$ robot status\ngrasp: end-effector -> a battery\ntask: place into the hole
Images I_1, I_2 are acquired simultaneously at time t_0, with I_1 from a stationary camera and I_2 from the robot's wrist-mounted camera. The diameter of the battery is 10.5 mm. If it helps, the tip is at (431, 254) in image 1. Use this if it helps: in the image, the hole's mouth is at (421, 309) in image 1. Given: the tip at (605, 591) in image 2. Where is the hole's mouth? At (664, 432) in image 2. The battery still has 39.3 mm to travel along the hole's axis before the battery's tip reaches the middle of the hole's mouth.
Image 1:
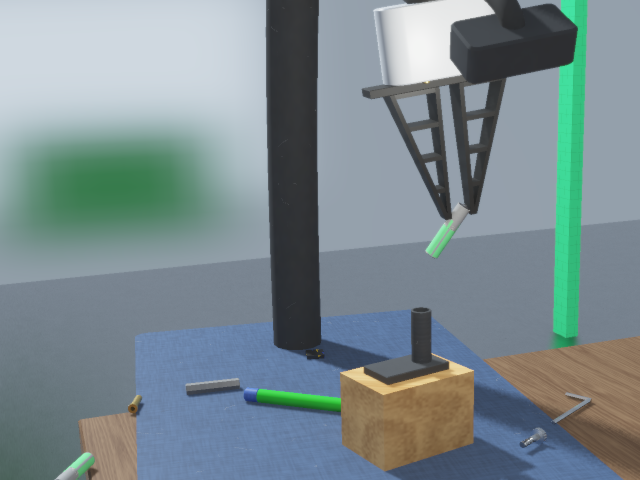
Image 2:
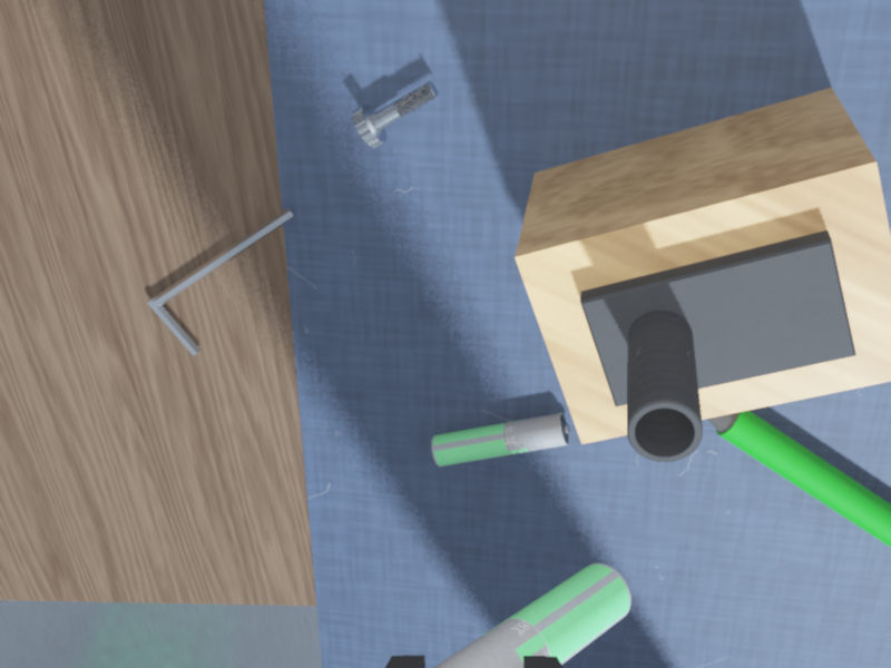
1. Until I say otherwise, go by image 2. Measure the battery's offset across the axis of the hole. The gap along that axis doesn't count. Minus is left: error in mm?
-11.1 mm
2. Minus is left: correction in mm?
11.1 mm
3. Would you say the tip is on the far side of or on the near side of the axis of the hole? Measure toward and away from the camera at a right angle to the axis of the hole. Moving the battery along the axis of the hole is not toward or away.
far side
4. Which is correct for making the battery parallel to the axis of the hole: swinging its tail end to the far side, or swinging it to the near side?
far side
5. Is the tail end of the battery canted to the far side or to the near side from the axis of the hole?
near side
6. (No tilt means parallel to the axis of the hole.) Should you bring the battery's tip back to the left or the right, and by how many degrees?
The left, 30°
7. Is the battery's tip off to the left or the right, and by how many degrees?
The right, 30°
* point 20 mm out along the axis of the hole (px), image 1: (420, 283)
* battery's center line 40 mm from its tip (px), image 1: (461, 210)
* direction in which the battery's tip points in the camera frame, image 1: [-0.52, 0.81, 0.28]
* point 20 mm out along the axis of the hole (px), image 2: (667, 493)
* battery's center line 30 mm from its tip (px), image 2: (503, 664)
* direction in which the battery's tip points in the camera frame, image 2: [0.64, -0.18, 0.75]
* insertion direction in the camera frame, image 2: [0.15, -0.48, 0.87]
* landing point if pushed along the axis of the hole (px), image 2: (610, 458)
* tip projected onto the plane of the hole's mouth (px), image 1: (431, 306)
